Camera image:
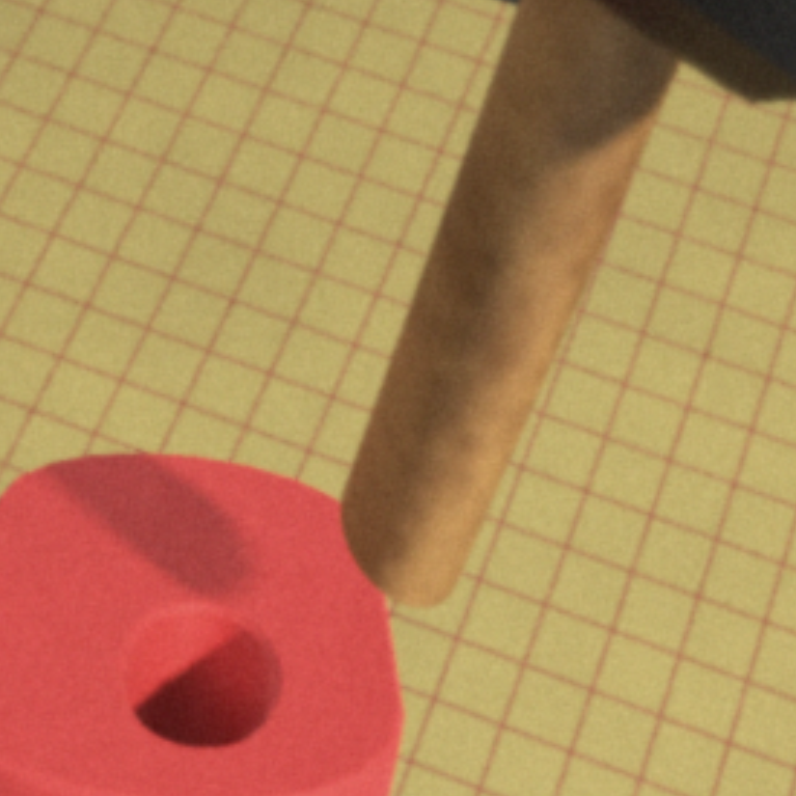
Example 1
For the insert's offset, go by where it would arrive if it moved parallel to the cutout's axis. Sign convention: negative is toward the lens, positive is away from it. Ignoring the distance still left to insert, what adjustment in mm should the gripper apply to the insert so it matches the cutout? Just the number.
-2
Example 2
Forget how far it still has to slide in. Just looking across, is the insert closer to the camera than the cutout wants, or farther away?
farther away
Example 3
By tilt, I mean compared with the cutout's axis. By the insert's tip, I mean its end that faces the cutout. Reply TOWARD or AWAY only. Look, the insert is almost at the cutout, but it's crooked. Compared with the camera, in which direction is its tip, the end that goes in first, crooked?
AWAY
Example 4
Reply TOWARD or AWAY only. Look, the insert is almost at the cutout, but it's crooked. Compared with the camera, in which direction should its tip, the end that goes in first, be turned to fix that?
TOWARD
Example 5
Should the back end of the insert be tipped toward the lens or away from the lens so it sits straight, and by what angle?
Away from the lens, 7°
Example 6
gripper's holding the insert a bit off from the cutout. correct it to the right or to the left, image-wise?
to the left
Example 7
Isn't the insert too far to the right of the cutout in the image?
Yes
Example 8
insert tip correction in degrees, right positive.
9
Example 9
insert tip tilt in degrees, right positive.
-9
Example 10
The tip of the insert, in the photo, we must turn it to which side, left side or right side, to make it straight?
right
